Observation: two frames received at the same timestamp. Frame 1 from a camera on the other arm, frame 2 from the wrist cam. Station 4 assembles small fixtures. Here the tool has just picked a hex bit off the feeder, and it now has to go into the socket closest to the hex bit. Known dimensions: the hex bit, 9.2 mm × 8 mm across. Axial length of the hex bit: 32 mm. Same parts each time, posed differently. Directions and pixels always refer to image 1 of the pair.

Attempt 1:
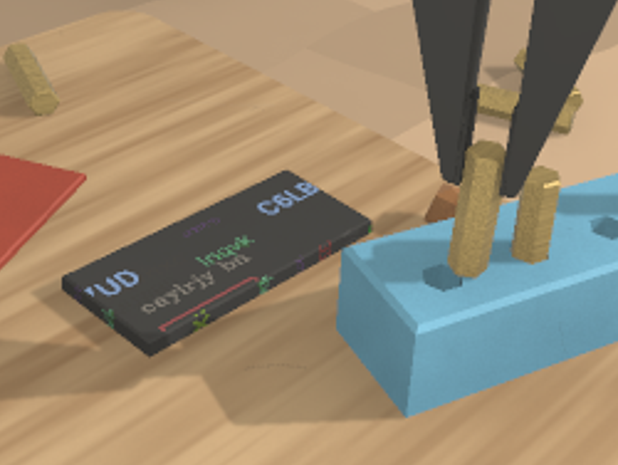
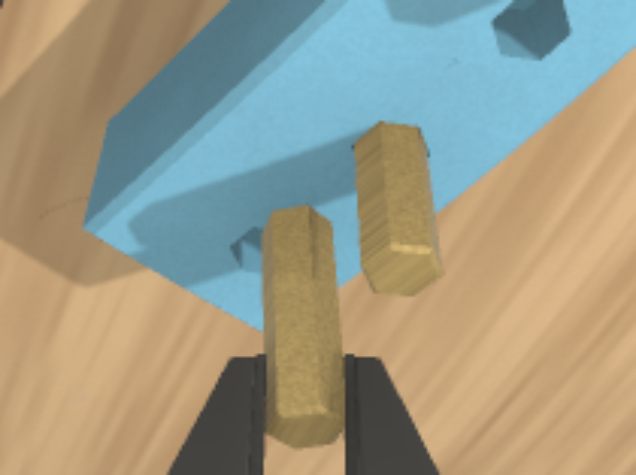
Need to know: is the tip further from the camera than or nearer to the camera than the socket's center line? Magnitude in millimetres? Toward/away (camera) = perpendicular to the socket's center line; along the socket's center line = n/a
Further, 4.5 mm
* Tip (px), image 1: (466, 267)
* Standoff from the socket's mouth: 0.4 mm

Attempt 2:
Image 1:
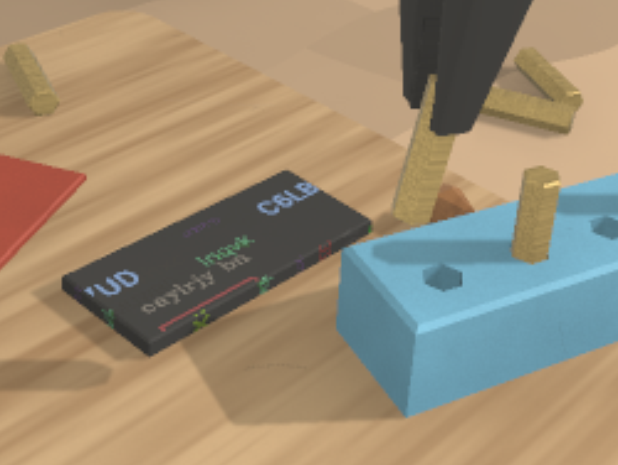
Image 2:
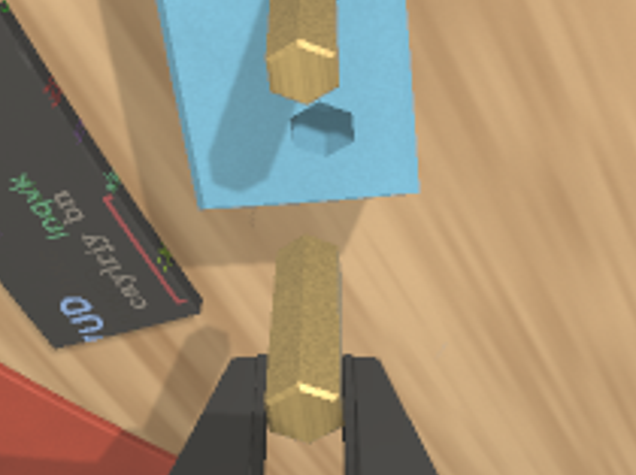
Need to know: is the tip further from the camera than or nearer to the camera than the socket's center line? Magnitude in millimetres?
Nearer, 2.9 mm
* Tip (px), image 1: (409, 215)
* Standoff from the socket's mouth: 17.4 mm

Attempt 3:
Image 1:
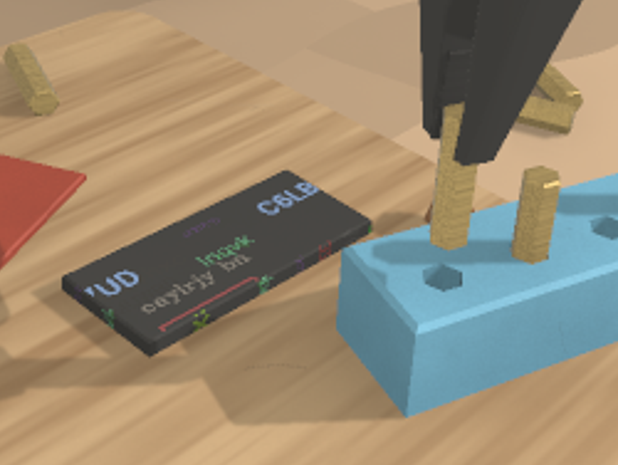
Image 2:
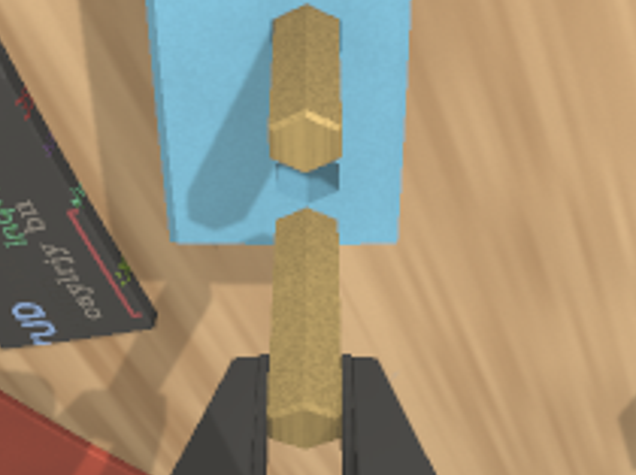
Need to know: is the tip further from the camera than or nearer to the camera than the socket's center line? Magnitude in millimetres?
0.0 mm
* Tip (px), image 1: (447, 239)
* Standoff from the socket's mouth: 10.3 mm

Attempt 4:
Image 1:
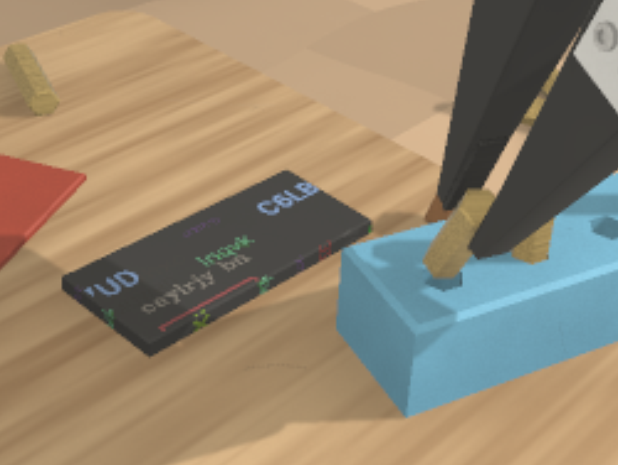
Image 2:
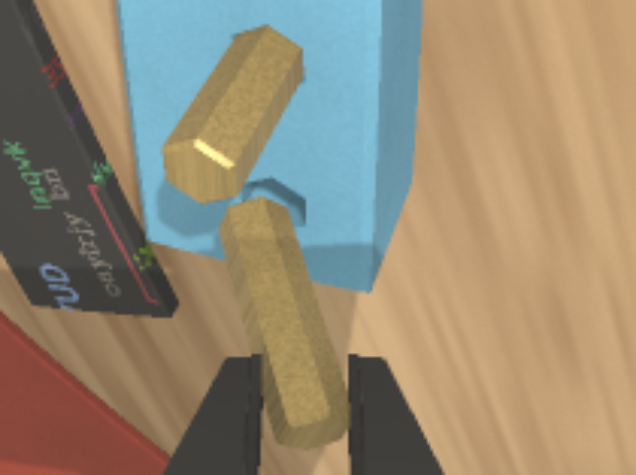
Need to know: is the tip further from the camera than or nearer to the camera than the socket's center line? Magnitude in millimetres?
Further, 1.6 mm
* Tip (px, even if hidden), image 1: (441, 261)
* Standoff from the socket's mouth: 3.1 mm

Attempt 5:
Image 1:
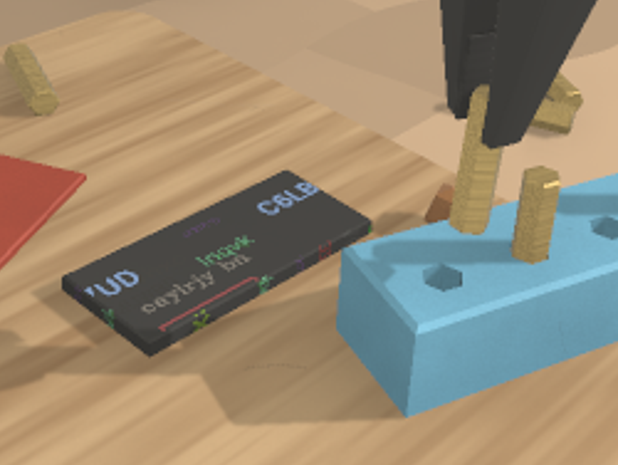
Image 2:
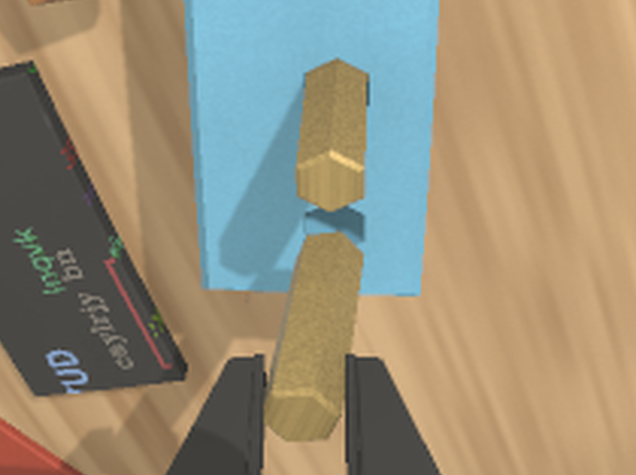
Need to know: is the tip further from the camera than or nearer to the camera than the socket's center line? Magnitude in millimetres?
Further, 3.3 mm
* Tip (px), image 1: (468, 226)
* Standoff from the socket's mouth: 12.3 mm
